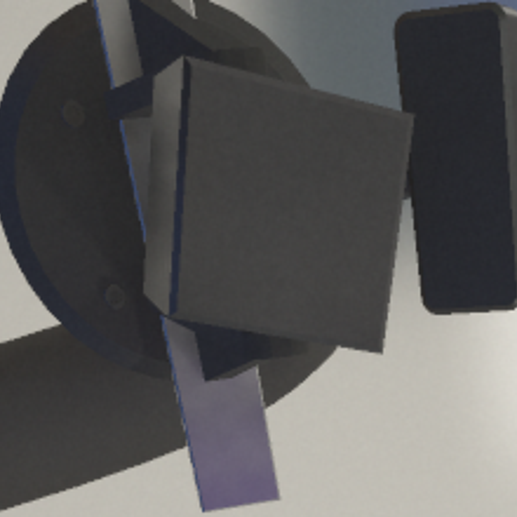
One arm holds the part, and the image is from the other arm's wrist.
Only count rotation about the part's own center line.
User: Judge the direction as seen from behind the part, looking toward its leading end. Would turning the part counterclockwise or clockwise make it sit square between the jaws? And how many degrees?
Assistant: clockwise, 16°

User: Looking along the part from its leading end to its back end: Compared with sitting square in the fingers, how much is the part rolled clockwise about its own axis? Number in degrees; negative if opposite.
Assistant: 16
